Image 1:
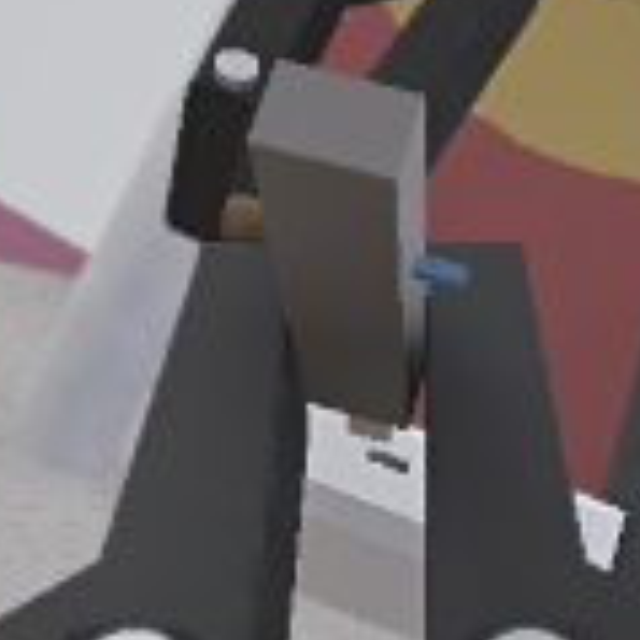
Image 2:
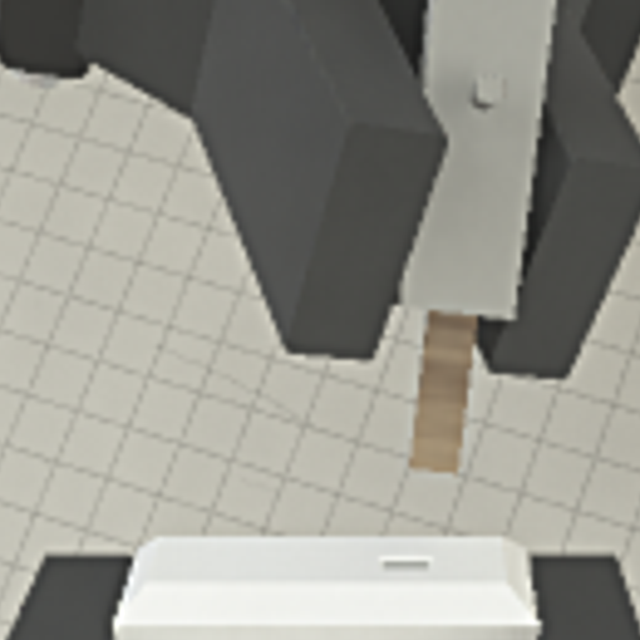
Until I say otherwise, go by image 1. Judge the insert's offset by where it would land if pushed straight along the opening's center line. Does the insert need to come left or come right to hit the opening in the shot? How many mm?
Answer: Right, 2.1 mm
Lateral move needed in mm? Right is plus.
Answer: 2.1 mm
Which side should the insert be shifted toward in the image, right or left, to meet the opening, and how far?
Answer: Right, 2.1 mm
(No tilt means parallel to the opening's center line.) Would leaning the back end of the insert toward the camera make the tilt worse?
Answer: Yes
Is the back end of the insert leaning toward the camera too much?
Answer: Yes
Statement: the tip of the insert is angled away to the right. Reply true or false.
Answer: true
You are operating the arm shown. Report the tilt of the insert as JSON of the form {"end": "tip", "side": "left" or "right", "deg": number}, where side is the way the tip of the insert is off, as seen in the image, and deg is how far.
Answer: {"end": "tip", "side": "right", "deg": 7}
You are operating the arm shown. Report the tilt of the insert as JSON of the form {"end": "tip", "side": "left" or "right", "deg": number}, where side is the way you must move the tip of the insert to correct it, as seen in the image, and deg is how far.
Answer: {"end": "tip", "side": "left", "deg": 7}
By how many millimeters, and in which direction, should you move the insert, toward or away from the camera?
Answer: 2.2 mm away from the camera
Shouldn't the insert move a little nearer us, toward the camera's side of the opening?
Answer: No
